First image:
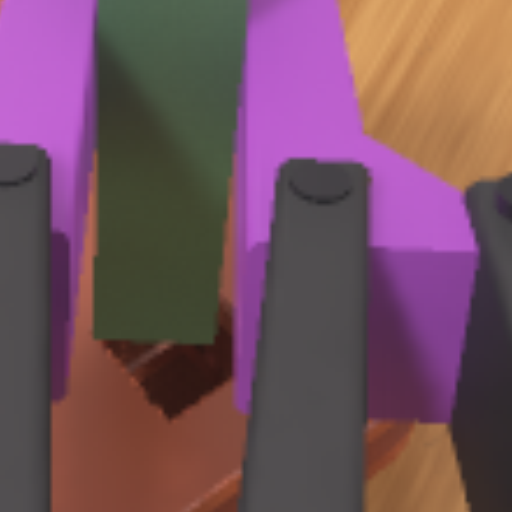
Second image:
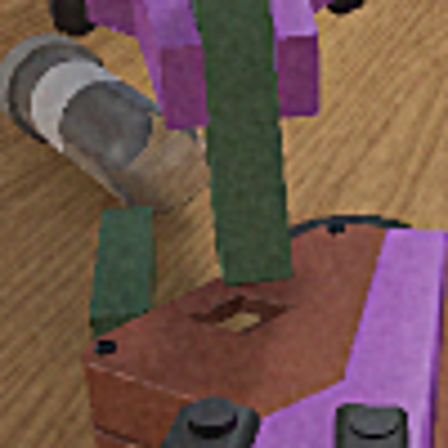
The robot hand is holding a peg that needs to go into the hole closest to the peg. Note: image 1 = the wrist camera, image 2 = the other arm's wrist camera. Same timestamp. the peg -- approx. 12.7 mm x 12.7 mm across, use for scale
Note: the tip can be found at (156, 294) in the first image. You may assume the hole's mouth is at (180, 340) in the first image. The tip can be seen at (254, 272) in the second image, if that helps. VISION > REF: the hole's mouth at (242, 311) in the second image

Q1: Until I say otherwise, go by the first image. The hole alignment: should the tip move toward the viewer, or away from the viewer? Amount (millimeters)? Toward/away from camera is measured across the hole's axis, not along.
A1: Toward, 0.6 mm
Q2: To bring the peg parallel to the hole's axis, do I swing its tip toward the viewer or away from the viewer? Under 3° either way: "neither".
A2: neither
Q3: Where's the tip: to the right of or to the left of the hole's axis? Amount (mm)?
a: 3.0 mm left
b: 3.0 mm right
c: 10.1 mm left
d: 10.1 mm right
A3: a
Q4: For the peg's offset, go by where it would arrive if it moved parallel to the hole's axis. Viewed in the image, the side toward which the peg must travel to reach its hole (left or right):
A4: Right
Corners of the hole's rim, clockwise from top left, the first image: (95, 330), (190, 267), (266, 350), (170, 417)
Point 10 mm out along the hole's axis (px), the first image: (184, 291)
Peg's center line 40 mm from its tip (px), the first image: (169, 58)
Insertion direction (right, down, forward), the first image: [-0.06, 0.68, 0.73]
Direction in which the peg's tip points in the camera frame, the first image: [-0.06, 0.68, 0.73]
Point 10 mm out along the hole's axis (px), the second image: (237, 264)
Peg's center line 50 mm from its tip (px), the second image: (230, 11)
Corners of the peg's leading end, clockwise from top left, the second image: (222, 264), (279, 257), (288, 279), (229, 287)
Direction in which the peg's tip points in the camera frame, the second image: [0.02, 0.92, 0.39]
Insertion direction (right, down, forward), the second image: [0.02, 0.92, 0.39]
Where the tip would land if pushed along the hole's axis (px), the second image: (258, 311)
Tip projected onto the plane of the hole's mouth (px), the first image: (154, 334)
